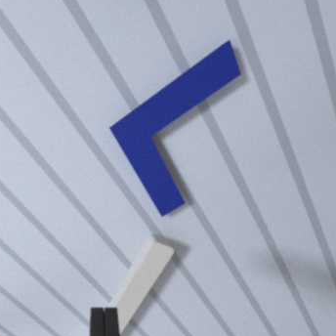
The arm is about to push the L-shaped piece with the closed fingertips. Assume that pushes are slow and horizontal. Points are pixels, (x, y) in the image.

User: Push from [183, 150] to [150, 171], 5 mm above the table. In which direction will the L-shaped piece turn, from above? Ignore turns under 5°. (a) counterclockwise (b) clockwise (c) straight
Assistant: b
